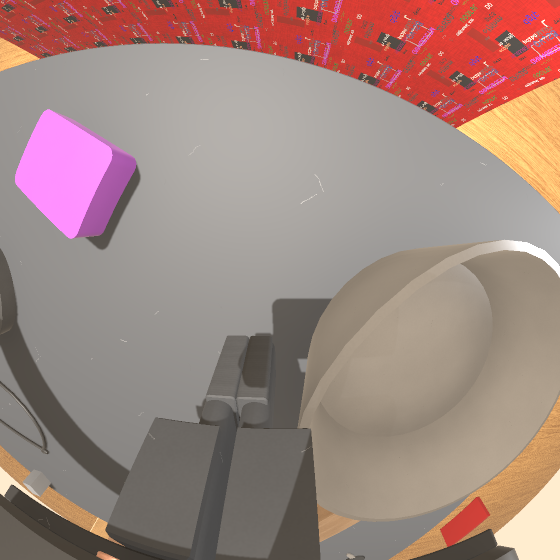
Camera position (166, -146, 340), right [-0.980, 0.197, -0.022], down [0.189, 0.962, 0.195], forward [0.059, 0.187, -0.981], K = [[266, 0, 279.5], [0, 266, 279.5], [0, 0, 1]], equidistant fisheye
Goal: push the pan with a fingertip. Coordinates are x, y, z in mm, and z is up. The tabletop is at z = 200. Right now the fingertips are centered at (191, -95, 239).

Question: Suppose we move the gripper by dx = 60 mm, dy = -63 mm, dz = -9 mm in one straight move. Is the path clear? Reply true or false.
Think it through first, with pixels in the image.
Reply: Path of the gripper's tip: (251, 360) to (110, 245)
Height above the table: 39 mm to 29 mm
Nothing is in the way.
Answer: true

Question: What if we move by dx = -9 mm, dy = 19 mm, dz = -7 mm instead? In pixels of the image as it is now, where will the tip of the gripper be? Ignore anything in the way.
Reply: (280, 385)

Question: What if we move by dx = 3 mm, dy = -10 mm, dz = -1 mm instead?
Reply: (238, 339)

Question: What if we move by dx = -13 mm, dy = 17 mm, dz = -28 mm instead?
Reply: (288, 358)

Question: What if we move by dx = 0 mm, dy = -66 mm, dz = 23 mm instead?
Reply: (194, 197)

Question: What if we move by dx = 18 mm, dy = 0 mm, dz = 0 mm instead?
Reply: (211, 365)
